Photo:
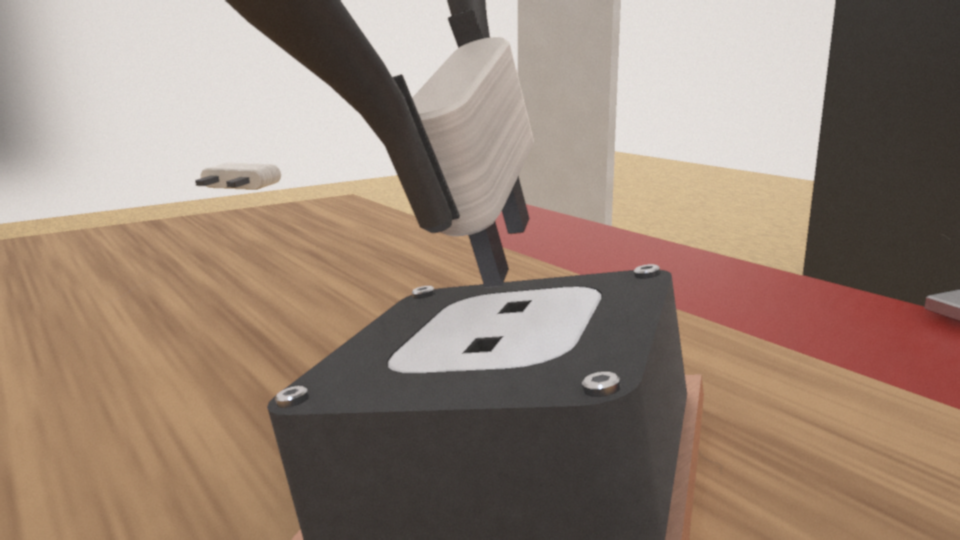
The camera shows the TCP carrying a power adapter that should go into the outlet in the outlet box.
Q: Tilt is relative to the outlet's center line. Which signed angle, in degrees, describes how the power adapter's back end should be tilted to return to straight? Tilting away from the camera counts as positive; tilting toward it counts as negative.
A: +16°
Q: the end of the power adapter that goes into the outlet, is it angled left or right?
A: right
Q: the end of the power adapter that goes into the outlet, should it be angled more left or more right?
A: left
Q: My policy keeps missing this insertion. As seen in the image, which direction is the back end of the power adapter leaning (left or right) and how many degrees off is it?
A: Left, 5 degrees
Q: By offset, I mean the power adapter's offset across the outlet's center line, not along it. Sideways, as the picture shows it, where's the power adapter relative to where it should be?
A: Too far right
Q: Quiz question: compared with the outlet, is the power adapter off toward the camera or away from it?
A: Away from it
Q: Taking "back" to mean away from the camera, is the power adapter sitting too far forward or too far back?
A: too far back
